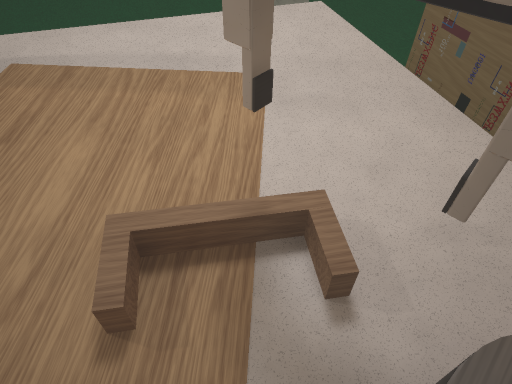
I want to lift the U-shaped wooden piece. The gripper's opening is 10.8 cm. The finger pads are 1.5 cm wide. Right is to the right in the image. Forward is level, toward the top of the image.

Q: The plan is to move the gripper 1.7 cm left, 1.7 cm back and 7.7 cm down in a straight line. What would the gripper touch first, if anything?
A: The U-shaped wooden piece
